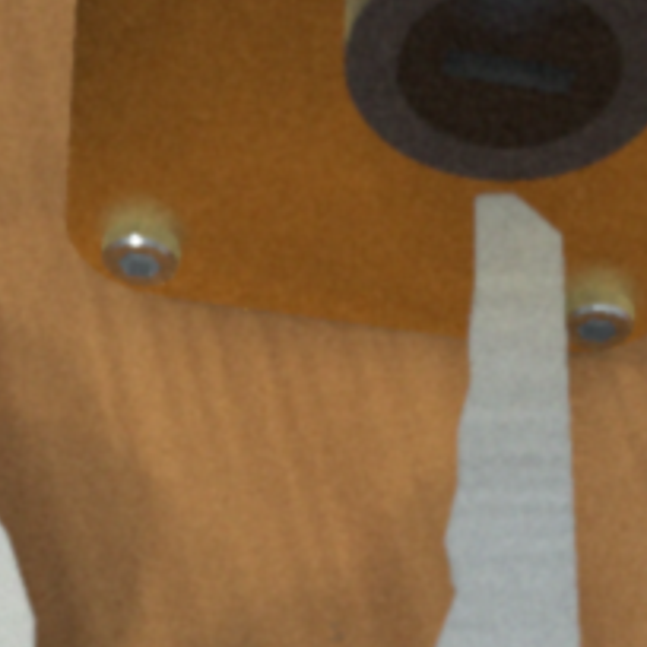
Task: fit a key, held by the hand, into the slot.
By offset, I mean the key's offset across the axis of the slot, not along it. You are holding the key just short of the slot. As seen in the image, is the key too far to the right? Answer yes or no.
No
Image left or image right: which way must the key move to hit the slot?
Image right
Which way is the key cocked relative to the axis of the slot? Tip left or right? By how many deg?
1° left
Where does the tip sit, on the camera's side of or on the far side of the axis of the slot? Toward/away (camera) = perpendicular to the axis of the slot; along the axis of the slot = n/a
far side
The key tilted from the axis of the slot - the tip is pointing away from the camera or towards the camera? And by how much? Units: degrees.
2° towards
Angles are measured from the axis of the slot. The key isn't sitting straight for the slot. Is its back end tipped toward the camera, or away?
Away
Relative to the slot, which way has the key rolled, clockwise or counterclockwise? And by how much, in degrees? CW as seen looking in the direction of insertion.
14° counterclockwise
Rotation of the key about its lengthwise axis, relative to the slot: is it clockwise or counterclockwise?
counterclockwise
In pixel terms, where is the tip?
(495, 205)
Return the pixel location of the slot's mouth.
(509, 70)
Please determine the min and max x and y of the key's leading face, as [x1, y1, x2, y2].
[475, 194, 514, 215]
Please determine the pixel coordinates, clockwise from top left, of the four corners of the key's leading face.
(475, 195), (514, 194), (514, 214), (476, 215)
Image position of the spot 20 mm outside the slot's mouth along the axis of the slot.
(509, 346)
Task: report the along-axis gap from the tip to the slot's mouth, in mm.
7.6
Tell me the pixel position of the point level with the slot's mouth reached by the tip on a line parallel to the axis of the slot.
(495, 107)
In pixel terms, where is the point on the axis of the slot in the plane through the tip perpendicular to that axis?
(509, 169)
